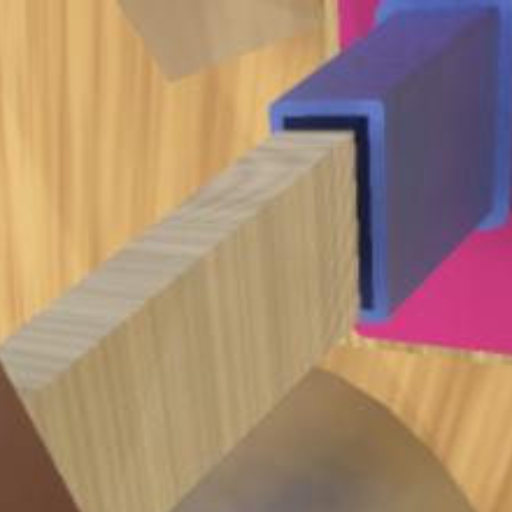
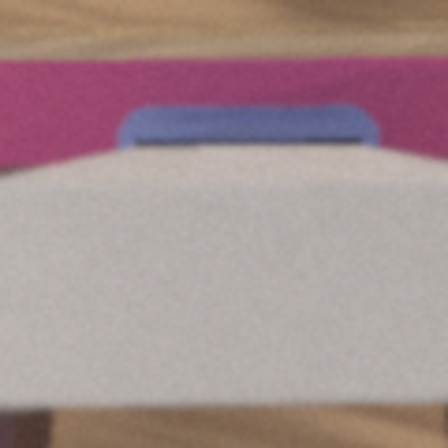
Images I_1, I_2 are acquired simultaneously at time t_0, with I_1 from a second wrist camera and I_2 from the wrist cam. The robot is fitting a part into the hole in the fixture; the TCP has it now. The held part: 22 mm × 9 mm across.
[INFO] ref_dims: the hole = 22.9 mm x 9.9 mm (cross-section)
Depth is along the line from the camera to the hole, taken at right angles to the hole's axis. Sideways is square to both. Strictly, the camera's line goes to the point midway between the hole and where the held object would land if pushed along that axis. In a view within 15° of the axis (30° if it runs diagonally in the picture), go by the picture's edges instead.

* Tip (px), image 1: (318, 227)
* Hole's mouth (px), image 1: (329, 215)
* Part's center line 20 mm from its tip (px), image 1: (228, 307)
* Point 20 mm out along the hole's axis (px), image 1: (240, 293)
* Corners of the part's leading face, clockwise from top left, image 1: (275, 130), (354, 130), (360, 319), (287, 311)
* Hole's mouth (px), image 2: (248, 189)
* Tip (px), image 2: (246, 191)
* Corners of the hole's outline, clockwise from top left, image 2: (133, 140), (362, 138), (363, 237), (134, 239)
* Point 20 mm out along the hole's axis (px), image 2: (249, 199)
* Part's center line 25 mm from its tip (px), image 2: (247, 205)
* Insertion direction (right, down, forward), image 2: [-0.01, -0.05, 1.00]
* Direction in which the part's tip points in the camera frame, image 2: [-0.01, -0.05, 1.00]
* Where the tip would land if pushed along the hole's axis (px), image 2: (246, 190)
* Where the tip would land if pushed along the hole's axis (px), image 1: (330, 217)
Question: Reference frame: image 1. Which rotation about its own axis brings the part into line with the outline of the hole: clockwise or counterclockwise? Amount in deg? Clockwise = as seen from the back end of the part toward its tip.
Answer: 0 degrees
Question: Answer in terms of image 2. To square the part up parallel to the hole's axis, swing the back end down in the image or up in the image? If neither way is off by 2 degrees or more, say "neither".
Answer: neither
